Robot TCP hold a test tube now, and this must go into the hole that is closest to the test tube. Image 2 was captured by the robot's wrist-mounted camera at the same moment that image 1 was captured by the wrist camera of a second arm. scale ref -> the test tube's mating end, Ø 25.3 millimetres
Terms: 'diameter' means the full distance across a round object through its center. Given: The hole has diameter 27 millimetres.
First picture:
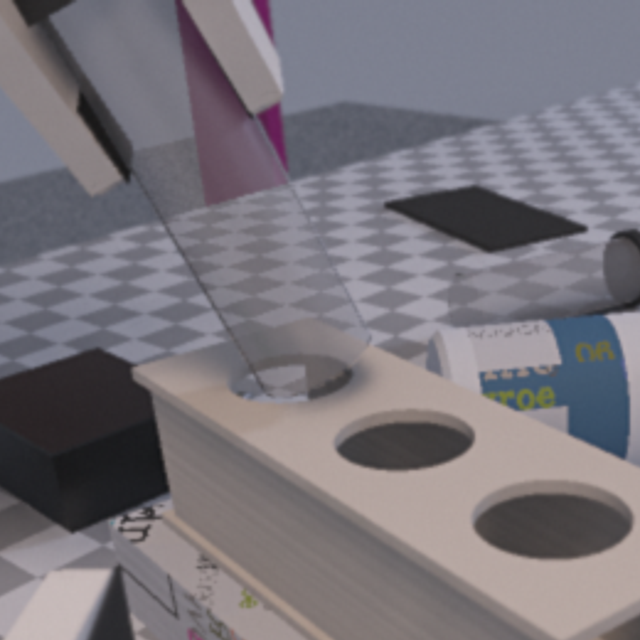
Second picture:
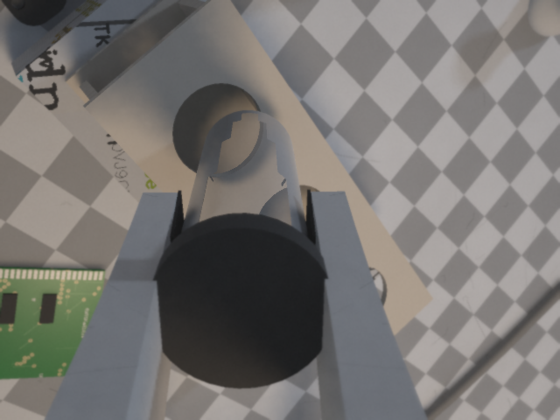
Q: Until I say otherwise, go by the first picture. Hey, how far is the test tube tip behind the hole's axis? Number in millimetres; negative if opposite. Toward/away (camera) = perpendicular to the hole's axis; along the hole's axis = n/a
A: -6.6
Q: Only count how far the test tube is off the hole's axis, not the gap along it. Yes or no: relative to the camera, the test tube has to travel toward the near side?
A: No
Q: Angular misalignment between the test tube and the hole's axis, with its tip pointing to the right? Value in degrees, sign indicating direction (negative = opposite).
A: 23
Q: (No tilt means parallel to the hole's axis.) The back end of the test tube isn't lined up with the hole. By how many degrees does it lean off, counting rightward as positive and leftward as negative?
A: -23°
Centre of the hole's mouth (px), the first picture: (290, 377)
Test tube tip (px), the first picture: (319, 366)
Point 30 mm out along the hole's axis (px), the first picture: (273, 235)
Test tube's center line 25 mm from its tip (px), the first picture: (258, 258)
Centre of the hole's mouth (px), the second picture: (219, 131)
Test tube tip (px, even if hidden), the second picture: (248, 153)
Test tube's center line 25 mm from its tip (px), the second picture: (247, 184)
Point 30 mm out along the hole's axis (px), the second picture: (261, 161)
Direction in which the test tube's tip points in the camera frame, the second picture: [-0.03, -0.39, 0.92]
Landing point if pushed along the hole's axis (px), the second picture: (242, 148)
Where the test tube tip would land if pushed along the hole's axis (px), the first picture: (321, 386)
